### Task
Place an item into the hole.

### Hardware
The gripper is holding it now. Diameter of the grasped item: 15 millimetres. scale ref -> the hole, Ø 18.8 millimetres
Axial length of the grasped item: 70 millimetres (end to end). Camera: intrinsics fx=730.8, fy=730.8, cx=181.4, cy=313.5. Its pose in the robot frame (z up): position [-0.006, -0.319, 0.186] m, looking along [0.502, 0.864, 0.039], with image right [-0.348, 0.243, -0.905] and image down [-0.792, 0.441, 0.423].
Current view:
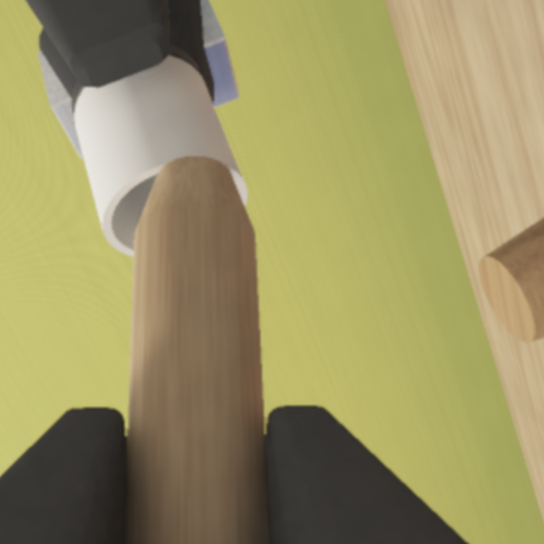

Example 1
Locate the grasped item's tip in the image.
[194, 179]
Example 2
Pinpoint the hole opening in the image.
[175, 213]
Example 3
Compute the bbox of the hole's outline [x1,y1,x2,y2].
[111, 166, 238, 253]
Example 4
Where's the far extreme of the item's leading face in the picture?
[201, 200]
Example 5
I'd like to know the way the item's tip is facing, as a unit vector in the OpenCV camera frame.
[0.00, -0.90, 0.44]
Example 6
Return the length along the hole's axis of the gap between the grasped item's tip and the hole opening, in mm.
2.9 mm
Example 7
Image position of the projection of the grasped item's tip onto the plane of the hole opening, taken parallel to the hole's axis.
[188, 163]
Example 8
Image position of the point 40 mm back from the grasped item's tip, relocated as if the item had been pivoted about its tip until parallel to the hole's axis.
[297, 467]
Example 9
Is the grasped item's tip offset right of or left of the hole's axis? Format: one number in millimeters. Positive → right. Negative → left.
+3.9
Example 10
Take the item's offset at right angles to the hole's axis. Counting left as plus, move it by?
3.9 mm
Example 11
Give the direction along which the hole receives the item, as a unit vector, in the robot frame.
[0.99, 0.00, -0.10]
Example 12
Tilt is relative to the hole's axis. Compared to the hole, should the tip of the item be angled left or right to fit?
Left.
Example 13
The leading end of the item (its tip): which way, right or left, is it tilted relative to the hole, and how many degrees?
Right, 16°
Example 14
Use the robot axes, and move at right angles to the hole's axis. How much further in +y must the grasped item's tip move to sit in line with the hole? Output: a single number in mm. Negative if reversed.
+9.1
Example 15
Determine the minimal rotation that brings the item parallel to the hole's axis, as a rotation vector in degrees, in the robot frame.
[0, -16, 1]
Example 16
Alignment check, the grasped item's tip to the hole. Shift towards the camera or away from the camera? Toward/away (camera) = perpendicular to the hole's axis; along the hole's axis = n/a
Away
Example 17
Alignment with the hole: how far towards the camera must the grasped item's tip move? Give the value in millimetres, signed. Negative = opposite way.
-9.2
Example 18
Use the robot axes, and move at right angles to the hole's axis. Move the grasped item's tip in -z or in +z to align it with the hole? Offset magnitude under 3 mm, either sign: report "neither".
+z
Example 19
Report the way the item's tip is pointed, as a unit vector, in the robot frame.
[0.93, -0.02, -0.36]
